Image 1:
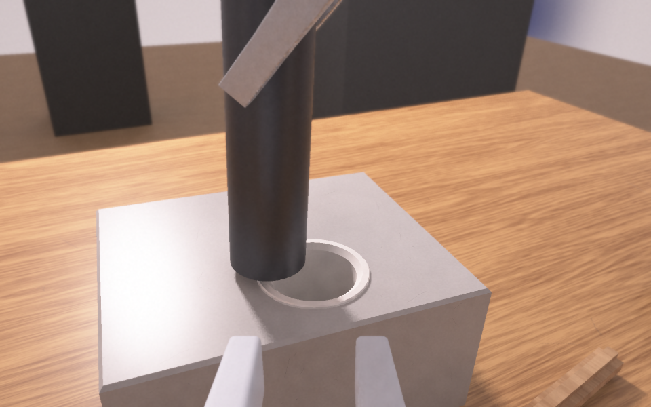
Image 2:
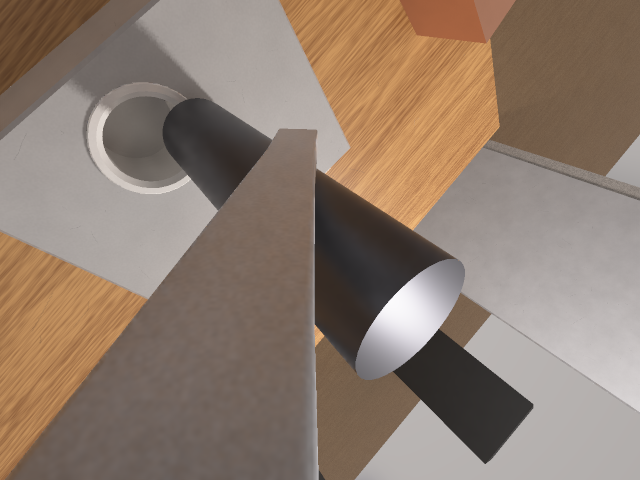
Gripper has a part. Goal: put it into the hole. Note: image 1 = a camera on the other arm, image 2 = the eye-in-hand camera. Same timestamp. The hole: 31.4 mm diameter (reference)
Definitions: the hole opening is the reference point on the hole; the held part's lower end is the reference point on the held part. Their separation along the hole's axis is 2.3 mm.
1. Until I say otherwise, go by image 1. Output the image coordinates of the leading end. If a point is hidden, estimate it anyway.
(268, 258)

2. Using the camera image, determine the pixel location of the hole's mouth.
(313, 269)

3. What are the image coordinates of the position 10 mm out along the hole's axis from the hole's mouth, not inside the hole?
(313, 245)

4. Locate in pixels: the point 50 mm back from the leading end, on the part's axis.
(268, 125)

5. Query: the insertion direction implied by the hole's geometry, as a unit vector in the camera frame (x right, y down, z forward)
[-0.04, 0.88, 0.48]

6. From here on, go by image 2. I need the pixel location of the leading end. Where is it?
(199, 134)

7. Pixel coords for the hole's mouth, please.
(153, 143)

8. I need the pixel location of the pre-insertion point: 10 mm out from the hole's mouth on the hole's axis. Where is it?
(161, 151)

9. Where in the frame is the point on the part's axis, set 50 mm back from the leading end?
(259, 187)

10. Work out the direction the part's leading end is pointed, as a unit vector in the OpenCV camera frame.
[-0.58, -0.50, 0.64]

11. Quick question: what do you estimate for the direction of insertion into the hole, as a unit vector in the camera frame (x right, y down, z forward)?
[-0.59, -0.48, 0.64]

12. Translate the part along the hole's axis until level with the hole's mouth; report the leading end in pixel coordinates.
(197, 133)

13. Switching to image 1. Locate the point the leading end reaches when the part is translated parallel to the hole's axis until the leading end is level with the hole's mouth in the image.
(268, 264)

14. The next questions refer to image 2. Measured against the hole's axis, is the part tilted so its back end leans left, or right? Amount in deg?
left, 1°

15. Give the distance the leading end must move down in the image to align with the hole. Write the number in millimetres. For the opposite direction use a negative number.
0

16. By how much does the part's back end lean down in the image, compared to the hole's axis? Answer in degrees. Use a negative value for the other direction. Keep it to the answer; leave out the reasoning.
1

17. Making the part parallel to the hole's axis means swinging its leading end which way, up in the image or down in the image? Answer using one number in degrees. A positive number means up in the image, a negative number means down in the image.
-1

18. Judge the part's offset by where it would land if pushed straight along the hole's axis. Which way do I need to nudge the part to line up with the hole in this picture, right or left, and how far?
Left, 17 mm

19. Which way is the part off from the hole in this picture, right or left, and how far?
Right, 17 mm

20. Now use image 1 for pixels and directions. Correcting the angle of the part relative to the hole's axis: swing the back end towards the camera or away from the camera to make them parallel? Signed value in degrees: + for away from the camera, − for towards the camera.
-1

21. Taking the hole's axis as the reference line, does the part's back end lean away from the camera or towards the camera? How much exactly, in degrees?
away, 1°
